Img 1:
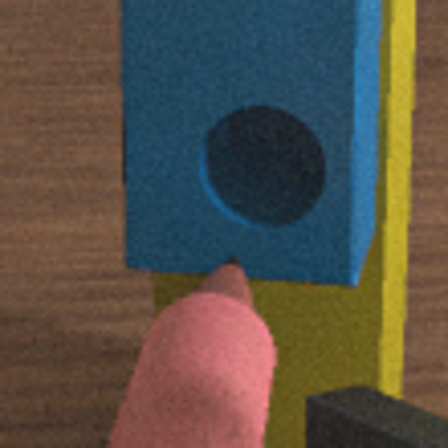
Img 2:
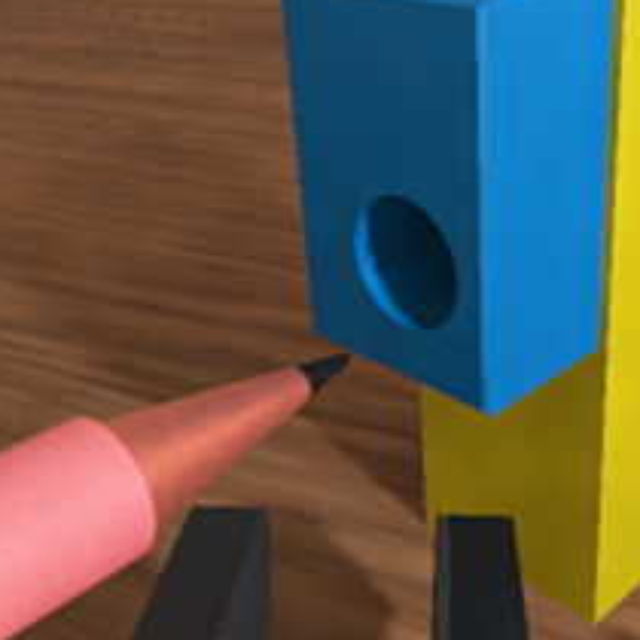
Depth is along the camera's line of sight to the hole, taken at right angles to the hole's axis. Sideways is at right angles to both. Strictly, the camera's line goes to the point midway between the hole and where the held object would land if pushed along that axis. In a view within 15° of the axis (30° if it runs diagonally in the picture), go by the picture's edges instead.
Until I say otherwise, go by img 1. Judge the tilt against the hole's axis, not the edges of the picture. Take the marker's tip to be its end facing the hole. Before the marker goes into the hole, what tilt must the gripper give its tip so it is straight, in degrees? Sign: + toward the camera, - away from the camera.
+7°

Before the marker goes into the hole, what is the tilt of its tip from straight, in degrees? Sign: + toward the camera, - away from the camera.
-7°

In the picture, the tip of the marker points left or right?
left

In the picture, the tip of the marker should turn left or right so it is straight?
right

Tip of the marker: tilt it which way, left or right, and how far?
4° to the right

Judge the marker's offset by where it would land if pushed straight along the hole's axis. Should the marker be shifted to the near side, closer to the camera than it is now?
Yes
